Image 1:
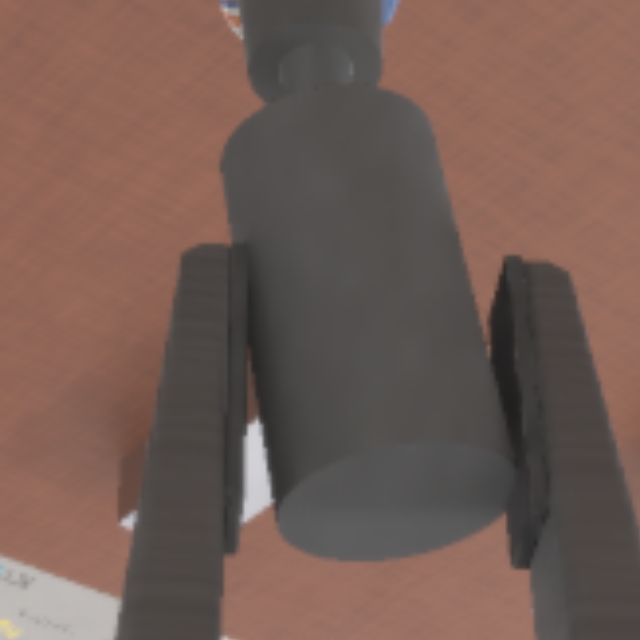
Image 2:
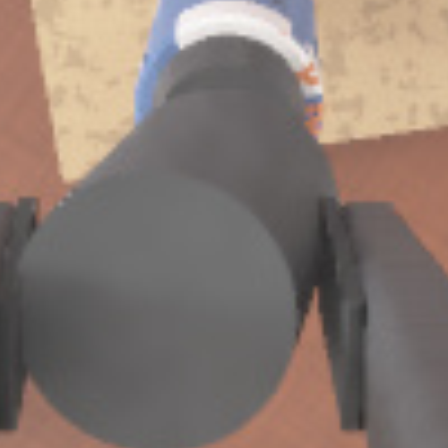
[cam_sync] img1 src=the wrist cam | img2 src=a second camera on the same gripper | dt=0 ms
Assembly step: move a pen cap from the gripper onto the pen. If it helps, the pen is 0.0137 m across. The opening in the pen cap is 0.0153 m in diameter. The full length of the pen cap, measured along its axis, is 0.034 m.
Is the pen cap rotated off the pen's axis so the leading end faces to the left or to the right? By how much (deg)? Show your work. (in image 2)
Leading end at [222, 203]
30 mm back along its center line: [162, 298]
If it were straight, that would be at [212, 329]
The difference has a component of 52.4 px to the left
At about 15.25 px/mm, that's 52.4 / 15.25 = 3.4 mm
Its tail end leans asin(3.4 / 30) = 7° that way, so its leading end points to the right
So: right, 7°

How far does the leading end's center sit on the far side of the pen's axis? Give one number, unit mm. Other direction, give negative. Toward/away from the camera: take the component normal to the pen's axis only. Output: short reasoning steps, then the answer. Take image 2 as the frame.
Image 2: leading end at [222, 203], pen at [225, 153]
Image 1: leading end at [326, 151], pen at [319, 119]
Let g be the gap along the axis, d the offset away from image 2's camera, and s the offset to the right in image 2
s ≈ 0.1 mm
In image 2 it looks 3.9 mm out along the axis: 0.25 g + 0.97 d = 3.9
In image 1 it looks 2.8 mm out along the axis: 0.73 g - 0.67 d - 0.15 s = 2.8
Solving: g = 6.1 mm, d = 2.4 mm
So: 2.4

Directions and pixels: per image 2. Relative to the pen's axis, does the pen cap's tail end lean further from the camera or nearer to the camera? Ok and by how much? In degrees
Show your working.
Leading end at [222, 203]
30 mm back along its center line: [162, 298]
If it were straight, that would be at [212, 329]
The difference has a component of 25.7 px nearer to the camera
At about 14.57 px/mm, that's 25.7 / 14.57 = 1.8 mm
Its tail end leans asin(1.8 / 30) = 3° that way, so its leading end points further from the camera
So: nearer, 3°

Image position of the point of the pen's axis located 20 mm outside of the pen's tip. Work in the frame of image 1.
[332, 297]

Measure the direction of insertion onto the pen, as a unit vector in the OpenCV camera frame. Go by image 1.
[-0.03, -0.74, 0.68]

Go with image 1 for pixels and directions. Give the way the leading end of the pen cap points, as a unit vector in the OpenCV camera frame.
[-0.14, -0.78, 0.61]

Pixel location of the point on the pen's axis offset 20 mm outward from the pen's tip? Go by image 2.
[219, 223]

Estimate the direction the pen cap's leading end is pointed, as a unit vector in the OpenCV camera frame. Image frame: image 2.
[0.15, -0.12, 0.98]

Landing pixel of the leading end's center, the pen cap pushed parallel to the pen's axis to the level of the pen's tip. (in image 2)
[223, 182]

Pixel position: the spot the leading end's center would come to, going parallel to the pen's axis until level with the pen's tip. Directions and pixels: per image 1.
[323, 100]
